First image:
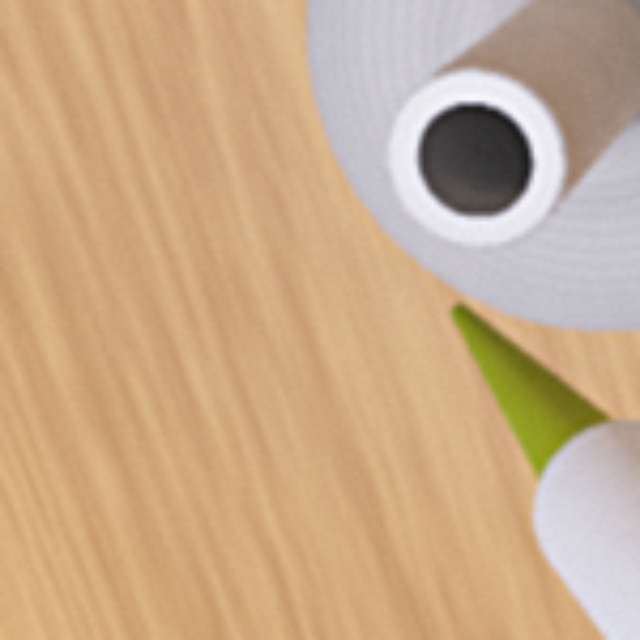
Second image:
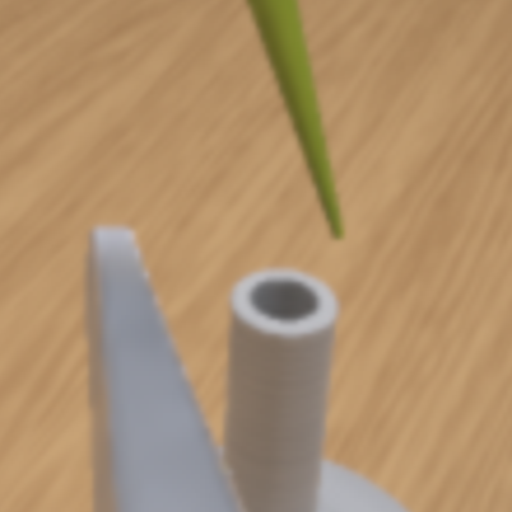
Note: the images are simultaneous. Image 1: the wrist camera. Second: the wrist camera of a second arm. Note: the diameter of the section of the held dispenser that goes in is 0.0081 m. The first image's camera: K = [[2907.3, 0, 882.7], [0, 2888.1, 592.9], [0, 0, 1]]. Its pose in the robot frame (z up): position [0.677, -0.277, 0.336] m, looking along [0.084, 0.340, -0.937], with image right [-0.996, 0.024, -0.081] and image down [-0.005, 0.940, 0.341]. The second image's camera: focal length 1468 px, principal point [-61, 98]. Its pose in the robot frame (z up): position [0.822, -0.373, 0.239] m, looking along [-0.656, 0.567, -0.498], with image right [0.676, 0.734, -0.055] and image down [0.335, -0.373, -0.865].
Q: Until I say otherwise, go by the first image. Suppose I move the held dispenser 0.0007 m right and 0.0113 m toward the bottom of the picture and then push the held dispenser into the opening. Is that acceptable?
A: No. That move goes the wrong way. Tilt the held dispenser's rear end 25° left and 2° toward the top of the picture, pivoting on its tip. Move the held dispenser 0.0007 m right and 0.0113 m toward the top of the picture. Then guide it straight in.
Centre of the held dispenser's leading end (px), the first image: [460, 312]
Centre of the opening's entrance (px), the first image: [475, 160]
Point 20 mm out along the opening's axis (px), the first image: [417, 214]
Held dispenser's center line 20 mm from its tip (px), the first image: [521, 385]
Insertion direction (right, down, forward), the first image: [0.08, -0.34, 0.94]
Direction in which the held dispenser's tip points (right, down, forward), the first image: [-0.35, -0.35, 0.87]
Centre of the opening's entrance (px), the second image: [284, 299]
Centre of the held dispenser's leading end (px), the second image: [339, 237]
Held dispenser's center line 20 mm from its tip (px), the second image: [301, 103]
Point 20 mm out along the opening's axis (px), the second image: [293, 178]
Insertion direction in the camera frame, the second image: [0.06, 0.87, 0.50]
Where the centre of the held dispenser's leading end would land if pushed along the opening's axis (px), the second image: [336, 266]
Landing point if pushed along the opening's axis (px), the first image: [474, 297]

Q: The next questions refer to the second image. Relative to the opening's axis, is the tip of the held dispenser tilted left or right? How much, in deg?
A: 20° right

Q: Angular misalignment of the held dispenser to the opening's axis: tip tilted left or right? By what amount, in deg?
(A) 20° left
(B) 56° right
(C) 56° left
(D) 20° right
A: D

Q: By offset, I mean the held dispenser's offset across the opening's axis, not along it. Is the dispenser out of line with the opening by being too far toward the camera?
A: No

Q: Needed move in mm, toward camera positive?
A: 9.1 mm
